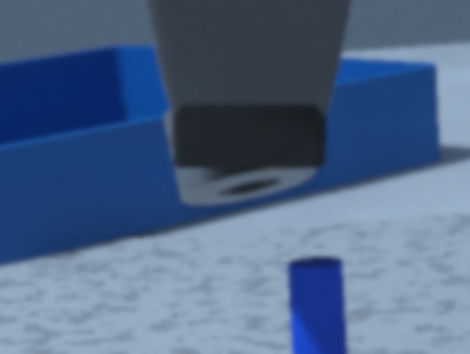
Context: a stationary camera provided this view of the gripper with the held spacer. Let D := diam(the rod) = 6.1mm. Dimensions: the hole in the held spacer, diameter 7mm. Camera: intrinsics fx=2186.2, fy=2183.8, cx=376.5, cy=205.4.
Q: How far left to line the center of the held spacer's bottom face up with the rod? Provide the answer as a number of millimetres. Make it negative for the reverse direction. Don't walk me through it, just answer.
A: -6.6
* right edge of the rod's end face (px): (342, 260)
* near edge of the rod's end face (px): (315, 268)
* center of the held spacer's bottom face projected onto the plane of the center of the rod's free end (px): (254, 265)
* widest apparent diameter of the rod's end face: 56 px
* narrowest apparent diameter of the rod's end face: 12 px
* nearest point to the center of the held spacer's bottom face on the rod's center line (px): (310, 184)

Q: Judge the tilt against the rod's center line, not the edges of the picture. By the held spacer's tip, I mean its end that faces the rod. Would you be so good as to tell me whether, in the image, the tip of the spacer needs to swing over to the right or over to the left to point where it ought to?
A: It needs to swing 9.2° over to the left.

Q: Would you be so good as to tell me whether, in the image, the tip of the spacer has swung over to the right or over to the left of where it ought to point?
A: It has swung 9.2° over to the right.
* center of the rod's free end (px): (314, 262)
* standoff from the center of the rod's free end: 8.7 mm
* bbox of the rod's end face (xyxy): [287, 256, 342, 268]

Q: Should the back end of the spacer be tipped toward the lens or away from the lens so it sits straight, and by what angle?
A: Toward the lens, 19.6°

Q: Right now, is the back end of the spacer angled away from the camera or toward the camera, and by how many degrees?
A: Away from the camera, 19.6 degrees
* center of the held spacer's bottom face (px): (249, 187)
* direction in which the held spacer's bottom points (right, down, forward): [0.22, 0.96, -0.15]
